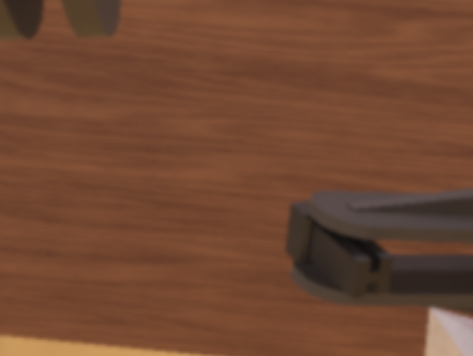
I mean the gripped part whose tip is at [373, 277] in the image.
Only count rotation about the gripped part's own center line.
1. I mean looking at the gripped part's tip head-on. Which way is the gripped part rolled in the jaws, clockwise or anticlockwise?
anticlockwise
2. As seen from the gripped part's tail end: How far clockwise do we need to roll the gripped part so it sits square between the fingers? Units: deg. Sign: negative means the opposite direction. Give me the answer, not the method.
-9
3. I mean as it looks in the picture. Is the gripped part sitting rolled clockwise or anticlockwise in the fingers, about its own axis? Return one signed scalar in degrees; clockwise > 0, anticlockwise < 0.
-9
